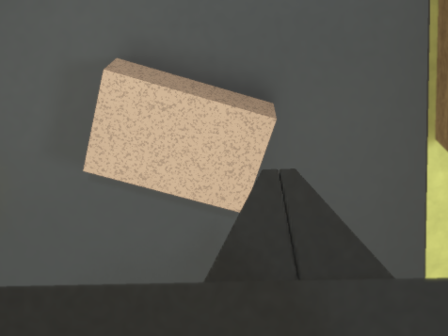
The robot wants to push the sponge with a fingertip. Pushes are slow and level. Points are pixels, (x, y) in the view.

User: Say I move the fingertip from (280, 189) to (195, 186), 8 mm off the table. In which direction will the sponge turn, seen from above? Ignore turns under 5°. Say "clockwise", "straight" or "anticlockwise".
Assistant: clockwise
